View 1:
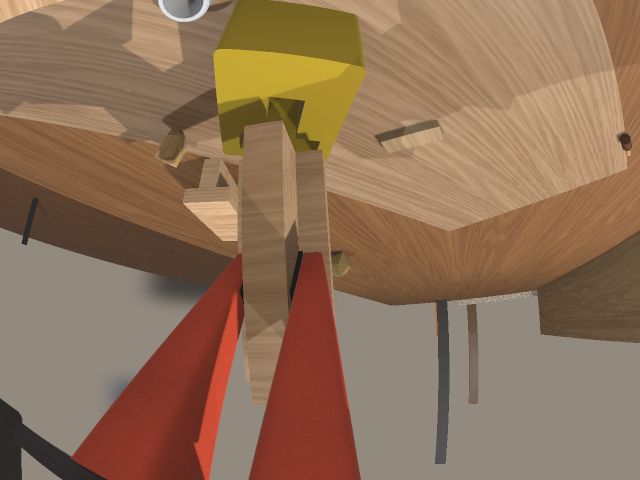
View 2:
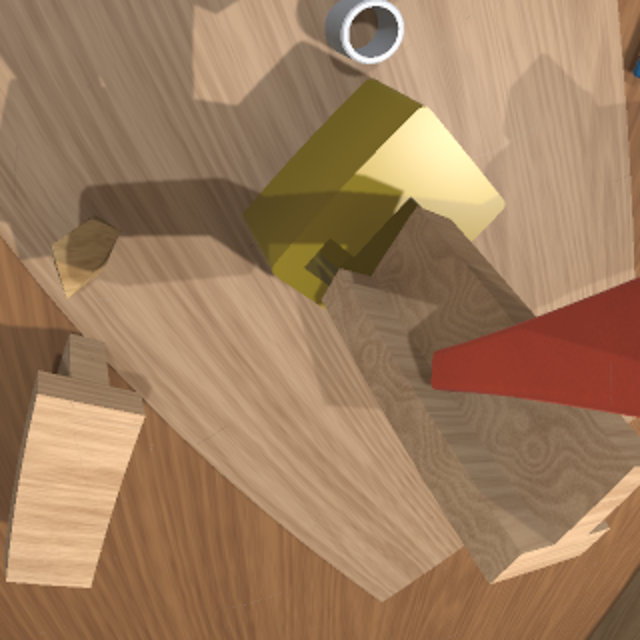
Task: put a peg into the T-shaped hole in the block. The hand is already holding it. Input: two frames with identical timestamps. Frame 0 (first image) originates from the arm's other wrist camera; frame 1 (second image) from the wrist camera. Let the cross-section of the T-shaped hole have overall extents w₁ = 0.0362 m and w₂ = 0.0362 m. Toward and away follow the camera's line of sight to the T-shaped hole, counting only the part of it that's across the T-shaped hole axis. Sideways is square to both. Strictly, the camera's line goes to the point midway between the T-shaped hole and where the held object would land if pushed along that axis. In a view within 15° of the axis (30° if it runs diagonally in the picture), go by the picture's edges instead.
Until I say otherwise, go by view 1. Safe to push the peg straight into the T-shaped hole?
No. Swing the peg's rear end 5.1 deg to the left and 6.3 deg nearer to the camera, pivoting on its leading end. Twist it 18.2 deg clockwise, as seen from its rear end. Move the peg 1.7 mm to the right and 2.0 mm further from the camera. Then guide it straight in.

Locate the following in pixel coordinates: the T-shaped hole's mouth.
x=281, y=127

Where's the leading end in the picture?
x=275, y=146

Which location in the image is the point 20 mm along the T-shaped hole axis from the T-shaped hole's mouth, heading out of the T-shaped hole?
x=277, y=167

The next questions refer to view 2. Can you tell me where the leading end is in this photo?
x=400, y=262

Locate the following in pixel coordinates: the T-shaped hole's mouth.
x=383, y=252

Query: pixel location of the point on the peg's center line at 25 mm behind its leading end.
x=440, y=318

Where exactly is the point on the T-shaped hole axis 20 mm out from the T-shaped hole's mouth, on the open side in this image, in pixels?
x=412, y=284

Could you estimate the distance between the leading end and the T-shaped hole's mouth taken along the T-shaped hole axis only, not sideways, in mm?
11.6 mm

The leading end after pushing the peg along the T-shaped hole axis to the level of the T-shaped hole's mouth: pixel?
x=384, y=245

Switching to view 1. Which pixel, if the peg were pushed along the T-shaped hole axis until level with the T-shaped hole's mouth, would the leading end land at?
x=277, y=124
